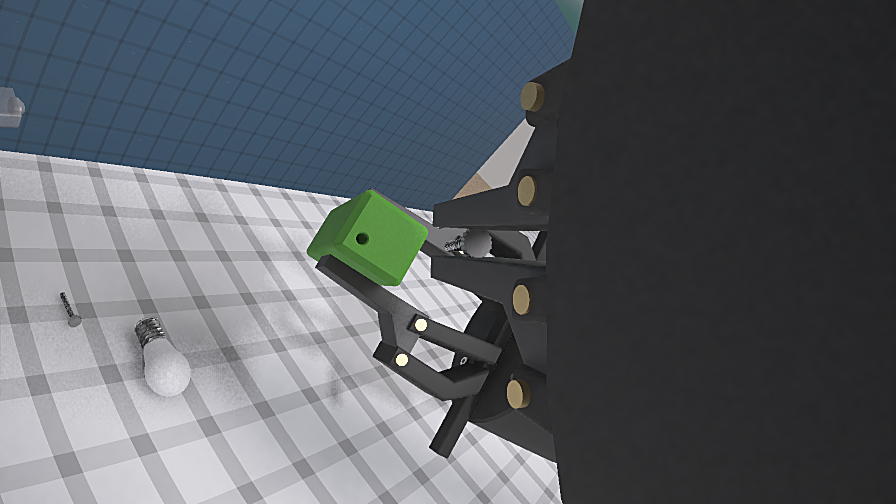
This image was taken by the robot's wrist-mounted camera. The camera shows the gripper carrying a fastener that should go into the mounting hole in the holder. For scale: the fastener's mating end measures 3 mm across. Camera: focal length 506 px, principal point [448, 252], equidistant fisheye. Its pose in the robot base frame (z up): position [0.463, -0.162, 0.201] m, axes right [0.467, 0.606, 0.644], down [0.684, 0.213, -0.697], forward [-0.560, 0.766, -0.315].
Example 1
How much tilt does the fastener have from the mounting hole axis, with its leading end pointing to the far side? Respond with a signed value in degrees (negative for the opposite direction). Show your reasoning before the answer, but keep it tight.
If it were straight, the fastener would be seen about 26° from end-on
It's seen about 21° from end-on
Its back end leans 26 - 21 = 5° to the near side, so its leading end points to the far side
Final answer: 5
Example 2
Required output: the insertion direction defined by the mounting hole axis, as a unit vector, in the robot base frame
[-0.68, 0.44, -0.59]
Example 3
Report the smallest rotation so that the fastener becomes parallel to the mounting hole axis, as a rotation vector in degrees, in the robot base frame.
[-4, -1, 3]
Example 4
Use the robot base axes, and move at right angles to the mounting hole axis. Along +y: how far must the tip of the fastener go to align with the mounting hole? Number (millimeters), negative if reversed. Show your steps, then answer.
Move toward the bottom of the picture ≈ -6.8 mm, along [0.73, 0.34, -0.58]
Move to the far side ≈ -10.2 mm, along [0.05, 0.83, 0.55]
y: -6.8 × 0.34 + -10.2 × 0.83 = -10.8 mm
Final answer: -10.8
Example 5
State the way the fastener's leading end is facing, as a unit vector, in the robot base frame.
[-0.66, 0.51, -0.55]
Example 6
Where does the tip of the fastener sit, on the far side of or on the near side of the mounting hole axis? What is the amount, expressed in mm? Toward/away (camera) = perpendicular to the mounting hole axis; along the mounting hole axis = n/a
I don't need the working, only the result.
10.2 mm to the far side
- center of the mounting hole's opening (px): [362, 238]
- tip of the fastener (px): [449, 246]
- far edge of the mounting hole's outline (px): [367, 237]
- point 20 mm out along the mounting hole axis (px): [380, 234]
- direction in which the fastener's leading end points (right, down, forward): [-0.35, 0.04, 0.93]
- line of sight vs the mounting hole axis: 17°
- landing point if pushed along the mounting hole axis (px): [394, 253]
